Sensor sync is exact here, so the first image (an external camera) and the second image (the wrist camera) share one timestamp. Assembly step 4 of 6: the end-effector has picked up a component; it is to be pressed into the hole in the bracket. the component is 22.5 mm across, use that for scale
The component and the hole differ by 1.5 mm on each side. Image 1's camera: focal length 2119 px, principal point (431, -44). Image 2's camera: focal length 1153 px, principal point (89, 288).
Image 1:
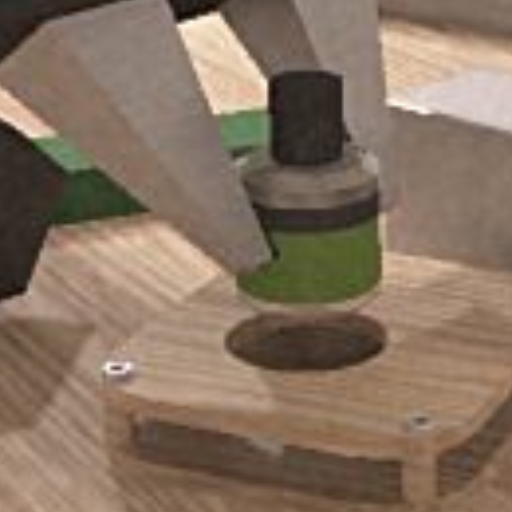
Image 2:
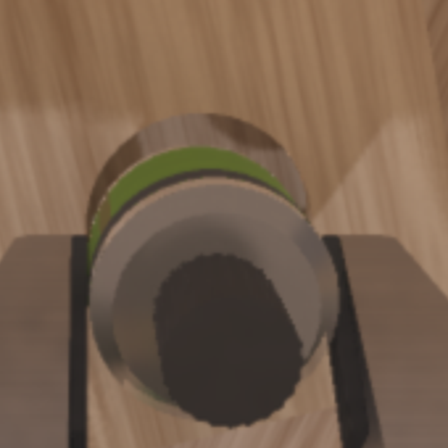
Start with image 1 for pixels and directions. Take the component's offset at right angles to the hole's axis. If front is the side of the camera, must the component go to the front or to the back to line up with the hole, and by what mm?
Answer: To the front, 1.2 mm.

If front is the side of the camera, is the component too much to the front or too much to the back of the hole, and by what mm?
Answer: Too much to the back, 1.2 mm.

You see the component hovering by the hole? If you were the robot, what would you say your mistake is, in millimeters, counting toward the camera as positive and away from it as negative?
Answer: -1.2 mm
